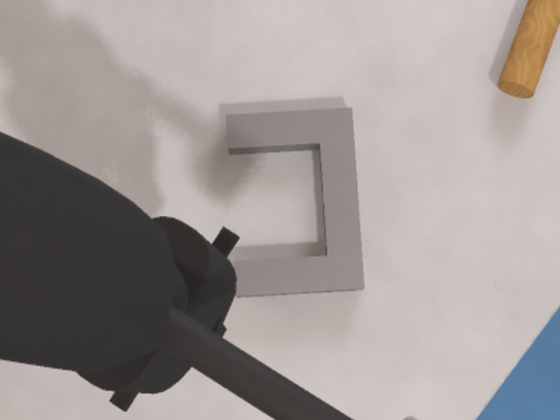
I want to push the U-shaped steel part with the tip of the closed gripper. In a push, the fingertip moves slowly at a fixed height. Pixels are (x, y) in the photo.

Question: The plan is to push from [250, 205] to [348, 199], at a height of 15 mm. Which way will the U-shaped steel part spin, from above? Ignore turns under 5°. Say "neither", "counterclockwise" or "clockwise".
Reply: neither
